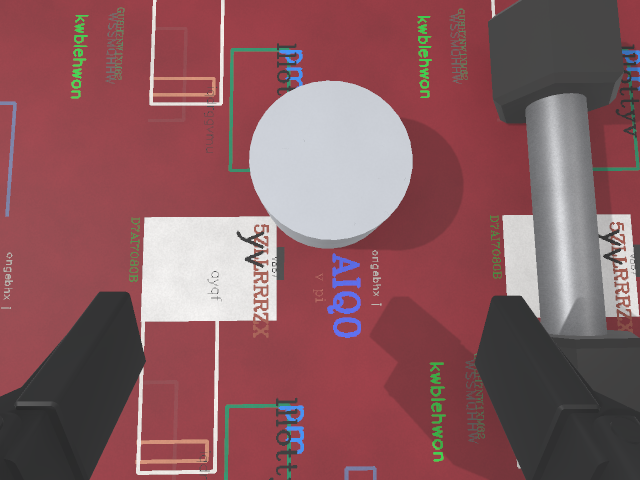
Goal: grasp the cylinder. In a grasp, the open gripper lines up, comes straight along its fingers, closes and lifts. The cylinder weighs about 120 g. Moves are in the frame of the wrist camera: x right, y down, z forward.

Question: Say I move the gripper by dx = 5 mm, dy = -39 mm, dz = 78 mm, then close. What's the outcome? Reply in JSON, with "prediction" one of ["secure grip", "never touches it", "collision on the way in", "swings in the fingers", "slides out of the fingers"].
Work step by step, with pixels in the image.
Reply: Open fingertips: [228, 201] and [426, 203]
Their height above the table: 24 mm
Way in: clear.
The fingers overlap it by 23 mm from their tips.
Width at the pads: 63 mm
Once gripped, the pads press on it about 10° from head-on.
Weight: about 120 g
Center of mass: [329, 171]
The pads can hold that.
Answer: {"prediction": "secure grip"}
